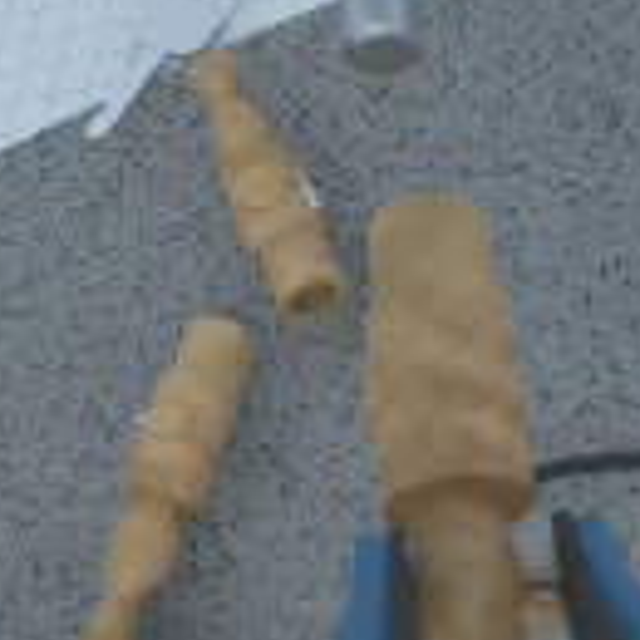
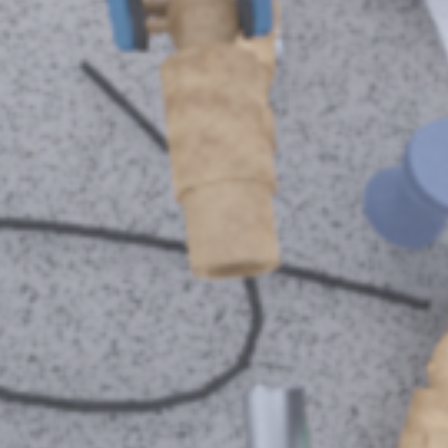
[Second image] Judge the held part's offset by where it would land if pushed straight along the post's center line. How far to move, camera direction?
10 mm toward the camera.
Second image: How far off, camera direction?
10 mm too far from the camera.
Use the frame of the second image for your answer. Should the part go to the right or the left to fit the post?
It should go to the right.
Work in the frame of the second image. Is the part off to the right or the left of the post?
It's off to the left.
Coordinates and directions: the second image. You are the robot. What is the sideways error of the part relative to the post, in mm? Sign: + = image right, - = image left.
-4 mm
